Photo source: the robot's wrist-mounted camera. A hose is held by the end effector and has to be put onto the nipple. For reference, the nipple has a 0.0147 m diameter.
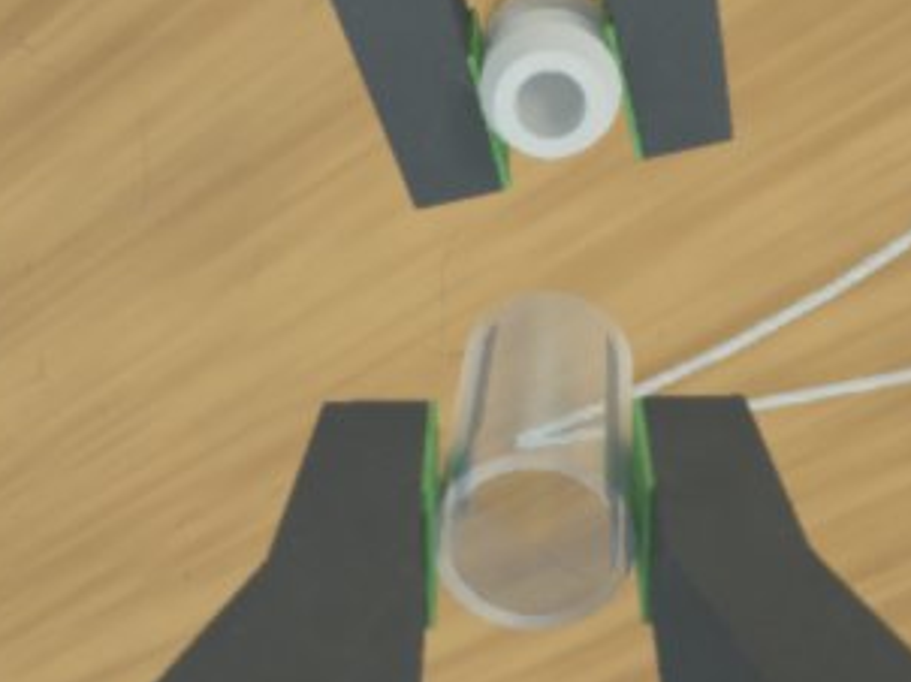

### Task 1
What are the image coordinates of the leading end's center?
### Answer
(548, 367)

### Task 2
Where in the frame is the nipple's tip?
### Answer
(550, 105)

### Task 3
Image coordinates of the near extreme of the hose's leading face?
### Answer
(548, 289)

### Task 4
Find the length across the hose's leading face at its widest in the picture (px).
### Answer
168 px

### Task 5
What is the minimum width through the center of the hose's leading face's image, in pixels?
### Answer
150 px

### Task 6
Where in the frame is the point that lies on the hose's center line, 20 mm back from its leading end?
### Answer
(540, 458)

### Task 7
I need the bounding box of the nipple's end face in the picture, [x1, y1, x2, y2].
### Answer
[494, 50, 606, 157]

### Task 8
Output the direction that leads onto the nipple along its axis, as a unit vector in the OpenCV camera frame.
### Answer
[-0.02, -0.37, 0.93]

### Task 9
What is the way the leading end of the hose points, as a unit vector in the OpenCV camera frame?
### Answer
[0.02, -0.36, 0.93]

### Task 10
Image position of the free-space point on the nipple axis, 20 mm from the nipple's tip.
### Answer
(550, 173)

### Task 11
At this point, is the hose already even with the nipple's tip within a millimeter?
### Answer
Yes

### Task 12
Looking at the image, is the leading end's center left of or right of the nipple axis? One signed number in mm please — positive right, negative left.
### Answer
-0.1

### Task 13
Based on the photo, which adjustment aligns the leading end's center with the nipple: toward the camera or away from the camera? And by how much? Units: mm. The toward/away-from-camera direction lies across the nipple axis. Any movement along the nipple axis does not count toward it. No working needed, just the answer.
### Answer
Toward, 29.3 mm
